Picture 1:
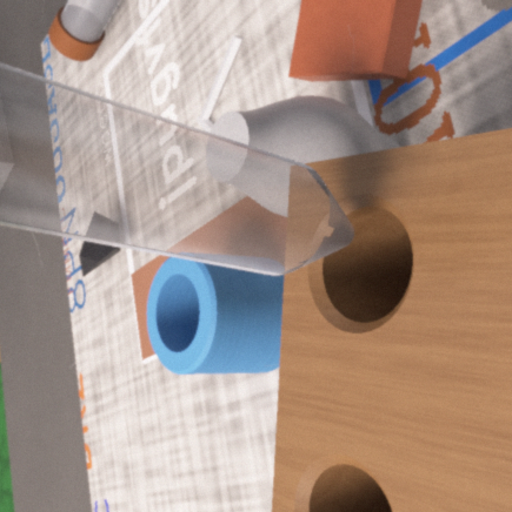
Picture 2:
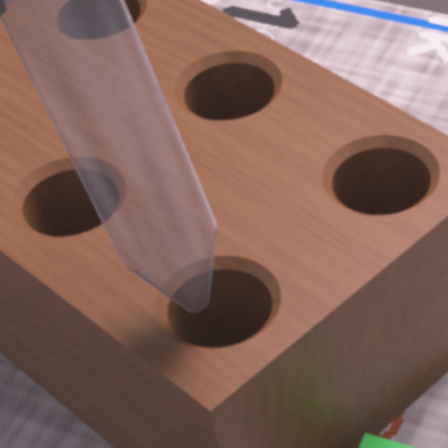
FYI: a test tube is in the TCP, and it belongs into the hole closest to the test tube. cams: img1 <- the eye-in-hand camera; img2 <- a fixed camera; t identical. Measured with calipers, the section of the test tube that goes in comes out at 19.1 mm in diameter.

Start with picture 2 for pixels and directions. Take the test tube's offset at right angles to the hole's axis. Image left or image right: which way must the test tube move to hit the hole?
Image right
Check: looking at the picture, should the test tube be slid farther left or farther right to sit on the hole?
Farther right
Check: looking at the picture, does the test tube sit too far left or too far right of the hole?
Too far left
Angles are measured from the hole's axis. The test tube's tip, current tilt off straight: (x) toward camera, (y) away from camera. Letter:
x
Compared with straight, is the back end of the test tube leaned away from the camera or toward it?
Away from the camera
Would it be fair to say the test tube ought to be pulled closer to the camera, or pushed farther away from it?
pushed
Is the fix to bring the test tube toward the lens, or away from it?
Away from the lens, 3 mm.
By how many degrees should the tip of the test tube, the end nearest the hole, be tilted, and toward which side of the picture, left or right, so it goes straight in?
9.3° to the left
